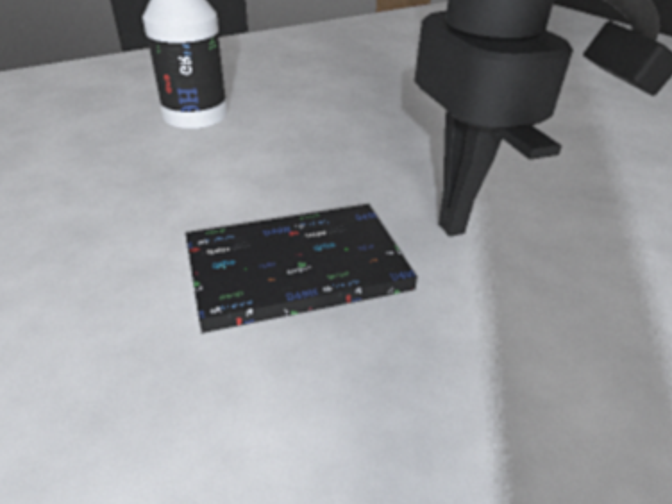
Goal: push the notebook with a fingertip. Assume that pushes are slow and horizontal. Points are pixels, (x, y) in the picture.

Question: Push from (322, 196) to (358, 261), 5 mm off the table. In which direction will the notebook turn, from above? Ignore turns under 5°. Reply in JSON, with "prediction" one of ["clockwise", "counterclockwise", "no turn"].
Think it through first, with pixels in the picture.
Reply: In the picture, it goes mostly down.
The center of mass is at (296, 260).
The push's line passes right of the center of mass.
Pushing down, right of the center of mass, turns it clockwise.
Answer: {"prediction": "clockwise"}
